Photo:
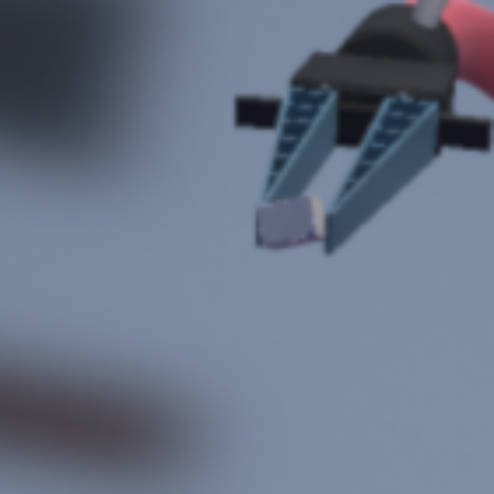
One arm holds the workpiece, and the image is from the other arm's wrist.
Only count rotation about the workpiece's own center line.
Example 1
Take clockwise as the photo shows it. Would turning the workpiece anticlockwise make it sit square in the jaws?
no

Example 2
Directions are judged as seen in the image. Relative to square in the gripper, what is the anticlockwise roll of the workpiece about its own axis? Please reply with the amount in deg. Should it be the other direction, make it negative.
18.1

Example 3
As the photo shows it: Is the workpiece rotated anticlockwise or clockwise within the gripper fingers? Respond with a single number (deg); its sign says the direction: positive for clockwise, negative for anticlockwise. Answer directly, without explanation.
-18.1

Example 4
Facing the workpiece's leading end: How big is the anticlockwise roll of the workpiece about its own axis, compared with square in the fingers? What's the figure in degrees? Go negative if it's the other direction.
18.1
